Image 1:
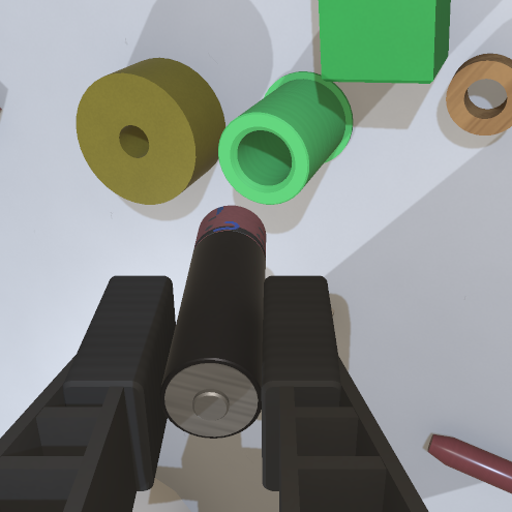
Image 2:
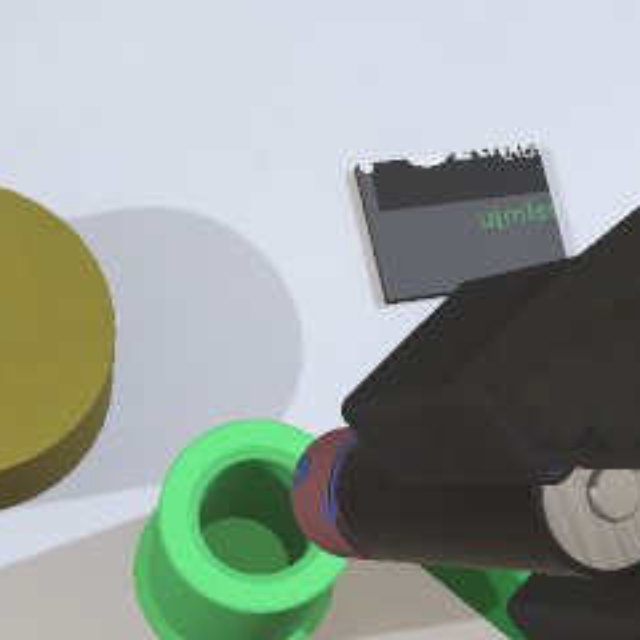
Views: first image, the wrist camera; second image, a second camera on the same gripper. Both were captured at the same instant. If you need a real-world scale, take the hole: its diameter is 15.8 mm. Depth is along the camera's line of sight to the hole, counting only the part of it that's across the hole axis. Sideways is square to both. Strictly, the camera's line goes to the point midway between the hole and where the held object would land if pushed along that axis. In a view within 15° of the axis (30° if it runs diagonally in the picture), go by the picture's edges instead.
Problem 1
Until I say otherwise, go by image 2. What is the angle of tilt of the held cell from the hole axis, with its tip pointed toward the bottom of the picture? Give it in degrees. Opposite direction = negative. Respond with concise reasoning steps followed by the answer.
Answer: Tip at [350, 492]
50 mm back along its center line: [609, 491]
If it were straight, that would be at [446, 336]
The difference has a component of 129.2 px toward the bottom of the picture
At about 11.78 px/mm, that's 129.2 / 11.78 = 11.0 mm
Its tail end leans asin(11.0 / 50) = 13° that way, so its tip points toward the top of the picture
Answer: -13
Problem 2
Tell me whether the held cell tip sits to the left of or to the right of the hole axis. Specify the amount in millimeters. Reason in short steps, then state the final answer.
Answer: Tip at [350, 492], hole at [259, 514]
Gap along the axis ≈ 38.9 mm
Pushed straight in, it lands at [304, 566]
Its miss has a component of 46.9 px to the right
Scale that way ≈ 7.67 px/mm
Offset = 46.9 / 7.67 = 6.1 mm
Answer: Right, 6.1 mm
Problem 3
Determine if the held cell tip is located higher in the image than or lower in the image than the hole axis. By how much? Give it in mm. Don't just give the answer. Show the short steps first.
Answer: Tip at [350, 492], hole at [259, 514]
Gap along the axis ≈ 38.9 mm
Pushed straight in, it lands at [304, 566]
Its miss has a component of 49.8 px toward the bottom of the picture
Scale that way ≈ 7.44 px/mm
Offset = 49.8 / 7.44 = 6.7 mm
Answer: Lower, 6.7 mm
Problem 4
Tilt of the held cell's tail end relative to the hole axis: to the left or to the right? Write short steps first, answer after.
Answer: Tip at [350, 492]
50 mm back along its center line: [609, 491]
If it were straight, that would be at [446, 336]
The difference has a component of 173.8 px to the right
At about 11.97 px/mm, that's 173.8 / 11.97 = 14.5 mm
Its tail end leans asin(14.5 / 50) = 17° that way, so its tip points to the left
Answer: Right
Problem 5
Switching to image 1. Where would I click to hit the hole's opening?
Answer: [262, 160]
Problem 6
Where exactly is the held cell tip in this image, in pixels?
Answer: [232, 235]
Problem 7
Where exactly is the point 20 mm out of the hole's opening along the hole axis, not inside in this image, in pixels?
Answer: [230, 189]
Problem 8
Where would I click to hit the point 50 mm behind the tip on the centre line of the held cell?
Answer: [211, 401]
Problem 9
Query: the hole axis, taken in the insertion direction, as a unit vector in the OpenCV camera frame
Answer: [0.36, -0.41, 0.84]
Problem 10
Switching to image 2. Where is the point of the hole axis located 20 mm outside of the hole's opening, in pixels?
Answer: [276, 474]
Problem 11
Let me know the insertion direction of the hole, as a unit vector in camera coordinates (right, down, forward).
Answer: [-0.25, 0.25, 0.94]
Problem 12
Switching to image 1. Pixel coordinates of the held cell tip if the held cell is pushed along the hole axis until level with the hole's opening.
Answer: [294, 168]
